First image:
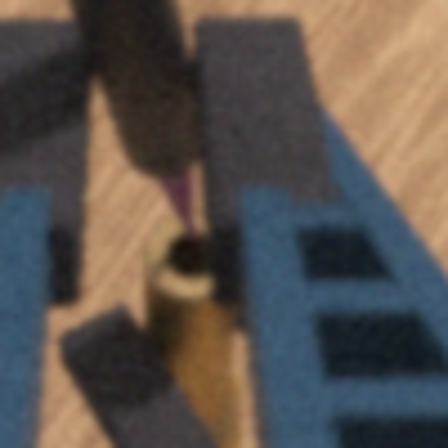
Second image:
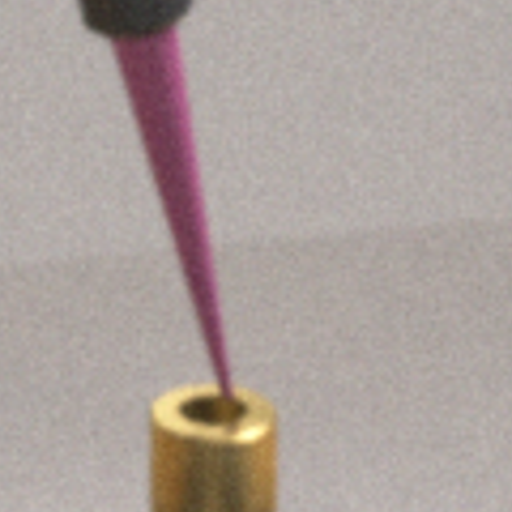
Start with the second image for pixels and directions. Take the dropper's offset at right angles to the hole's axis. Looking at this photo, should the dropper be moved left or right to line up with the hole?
It should be moved left.
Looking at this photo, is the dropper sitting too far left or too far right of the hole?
It's sitting too far right.
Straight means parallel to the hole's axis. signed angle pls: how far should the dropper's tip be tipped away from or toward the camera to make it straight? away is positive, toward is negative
-9°
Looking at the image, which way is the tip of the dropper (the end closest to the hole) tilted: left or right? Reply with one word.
right
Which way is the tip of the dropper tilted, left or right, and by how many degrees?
Right, 11 degrees
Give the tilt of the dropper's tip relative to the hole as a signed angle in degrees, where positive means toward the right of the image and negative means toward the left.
+11°
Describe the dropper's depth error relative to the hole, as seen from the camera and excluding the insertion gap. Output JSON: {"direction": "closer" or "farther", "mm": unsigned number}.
{"direction": "farther", "mm": 2.2}
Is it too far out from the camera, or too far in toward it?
Too far out from the camera, 2.2 mm.
